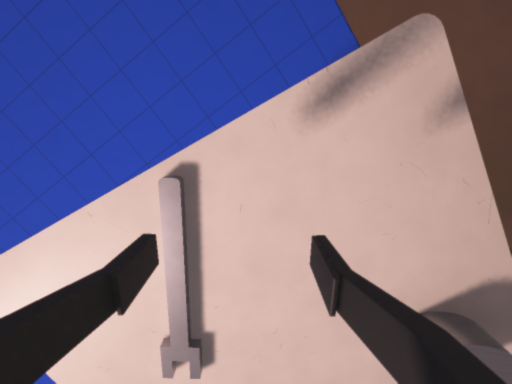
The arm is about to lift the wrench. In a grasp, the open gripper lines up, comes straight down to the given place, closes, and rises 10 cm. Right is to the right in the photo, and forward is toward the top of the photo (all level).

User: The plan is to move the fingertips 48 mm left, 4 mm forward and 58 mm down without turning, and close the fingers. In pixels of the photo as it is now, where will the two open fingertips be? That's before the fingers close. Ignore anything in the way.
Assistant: (122, 204) and (227, 205)

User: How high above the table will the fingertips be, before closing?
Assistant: 5 mm

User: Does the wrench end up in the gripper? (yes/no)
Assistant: yes

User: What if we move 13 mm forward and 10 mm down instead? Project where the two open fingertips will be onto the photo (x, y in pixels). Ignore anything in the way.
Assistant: (162, 217) and (307, 218)

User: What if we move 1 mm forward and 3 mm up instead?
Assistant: (155, 249) and (311, 250)
